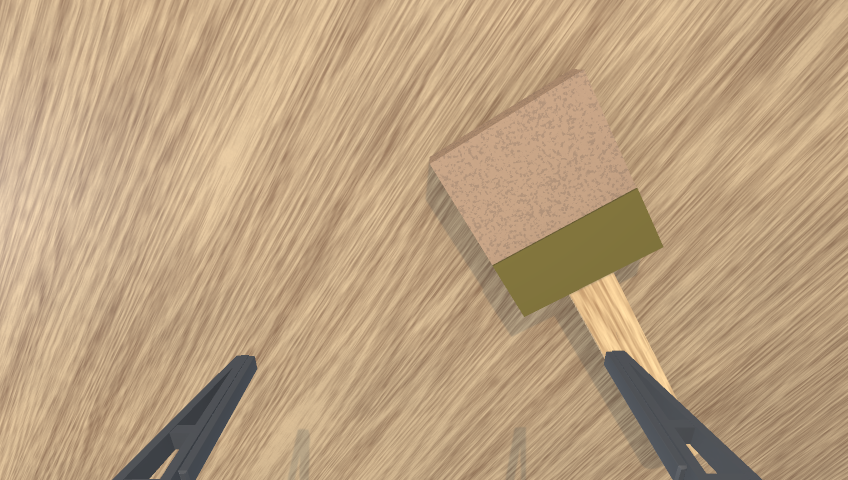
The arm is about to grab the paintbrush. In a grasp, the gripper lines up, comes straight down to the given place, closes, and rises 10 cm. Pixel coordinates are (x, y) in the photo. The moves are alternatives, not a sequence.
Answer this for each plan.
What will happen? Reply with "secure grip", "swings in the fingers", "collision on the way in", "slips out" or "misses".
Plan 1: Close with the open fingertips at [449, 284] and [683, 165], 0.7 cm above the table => secure grip
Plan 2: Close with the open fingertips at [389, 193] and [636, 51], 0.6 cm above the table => secure grip
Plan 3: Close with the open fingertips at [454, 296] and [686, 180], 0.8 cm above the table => secure grip
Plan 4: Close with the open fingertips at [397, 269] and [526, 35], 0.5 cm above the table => slips out
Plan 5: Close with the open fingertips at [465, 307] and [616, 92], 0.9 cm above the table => secure grip
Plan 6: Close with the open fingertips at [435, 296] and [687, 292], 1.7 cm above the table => misses
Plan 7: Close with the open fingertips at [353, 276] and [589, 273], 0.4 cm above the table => collision on the way in
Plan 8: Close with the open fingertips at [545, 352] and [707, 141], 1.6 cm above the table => misses
